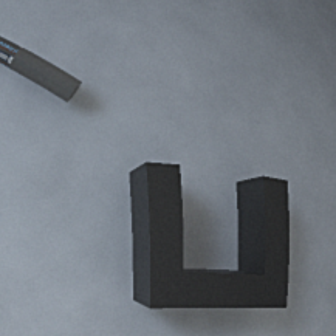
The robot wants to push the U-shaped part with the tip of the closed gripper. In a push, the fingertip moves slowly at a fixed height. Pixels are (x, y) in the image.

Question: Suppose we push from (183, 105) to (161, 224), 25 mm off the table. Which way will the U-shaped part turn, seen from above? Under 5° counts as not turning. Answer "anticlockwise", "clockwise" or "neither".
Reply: anticlockwise
